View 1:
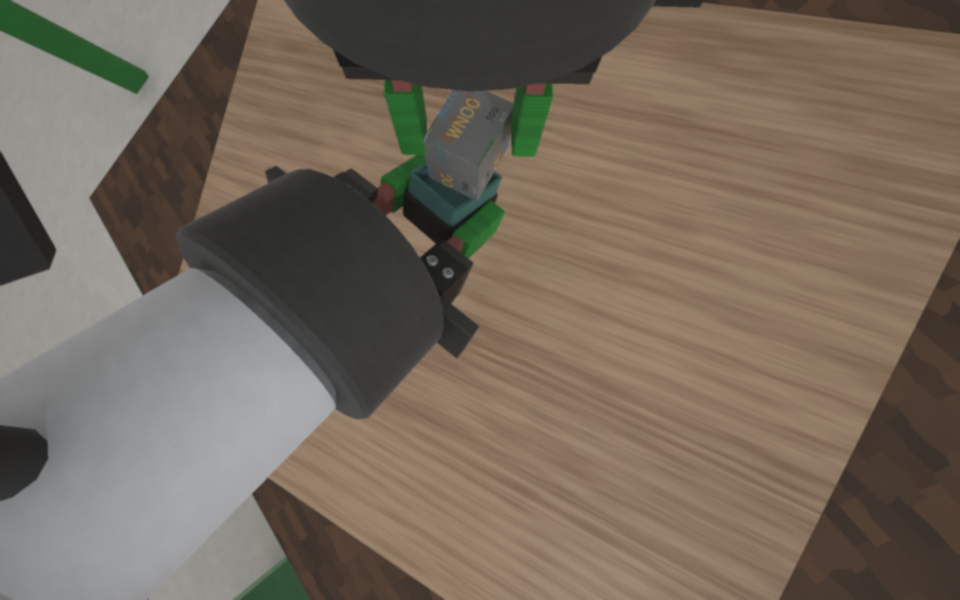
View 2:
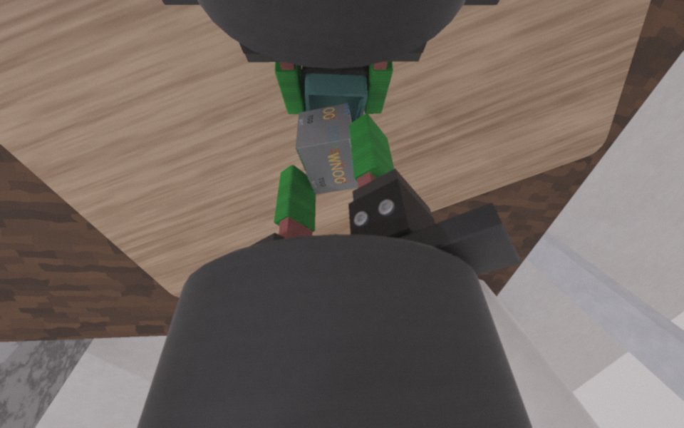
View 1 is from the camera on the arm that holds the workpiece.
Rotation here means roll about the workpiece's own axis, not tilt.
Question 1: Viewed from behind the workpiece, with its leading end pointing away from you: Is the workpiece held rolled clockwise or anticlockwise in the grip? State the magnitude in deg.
28° clockwise
